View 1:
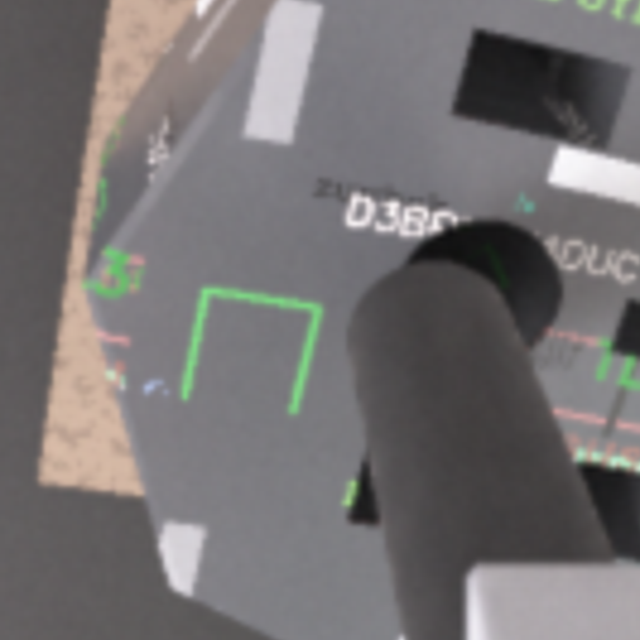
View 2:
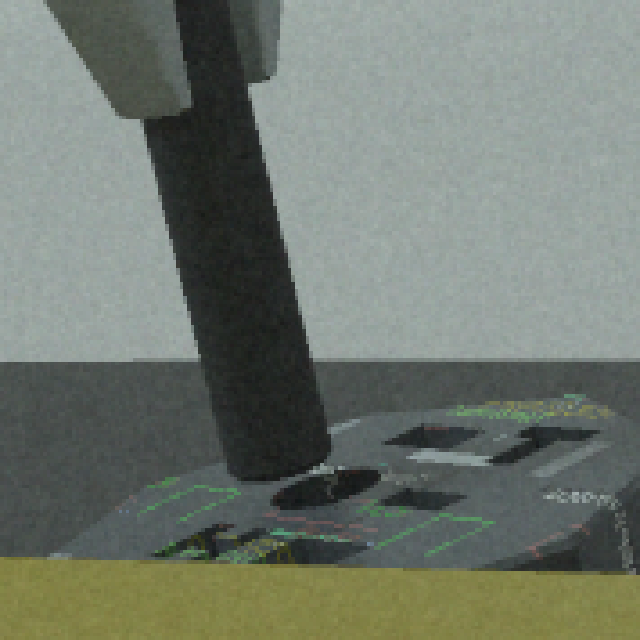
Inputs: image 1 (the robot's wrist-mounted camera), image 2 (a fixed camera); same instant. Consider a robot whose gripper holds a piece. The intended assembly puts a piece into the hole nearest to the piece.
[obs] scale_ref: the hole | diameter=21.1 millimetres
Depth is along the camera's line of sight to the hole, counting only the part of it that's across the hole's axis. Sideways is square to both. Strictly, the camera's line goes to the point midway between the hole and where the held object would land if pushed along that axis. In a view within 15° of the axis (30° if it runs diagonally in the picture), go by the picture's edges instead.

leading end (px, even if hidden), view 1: [428, 332]
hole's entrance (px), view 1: [479, 296]
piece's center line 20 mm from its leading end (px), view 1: [452, 408]
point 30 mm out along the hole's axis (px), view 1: [527, 417]
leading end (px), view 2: [282, 468]
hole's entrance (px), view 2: [325, 488]
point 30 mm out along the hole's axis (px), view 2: [286, 333]
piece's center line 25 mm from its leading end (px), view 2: [250, 338]
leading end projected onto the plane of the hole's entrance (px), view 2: [288, 493]
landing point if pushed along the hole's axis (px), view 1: [422, 314]
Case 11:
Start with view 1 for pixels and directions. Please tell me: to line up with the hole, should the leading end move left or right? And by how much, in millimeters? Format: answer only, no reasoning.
7.4 mm right
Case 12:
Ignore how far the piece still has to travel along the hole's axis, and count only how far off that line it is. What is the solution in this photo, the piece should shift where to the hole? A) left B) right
B
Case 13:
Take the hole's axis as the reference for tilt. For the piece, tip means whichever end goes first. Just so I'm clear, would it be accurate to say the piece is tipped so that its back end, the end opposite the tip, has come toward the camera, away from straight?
Yes
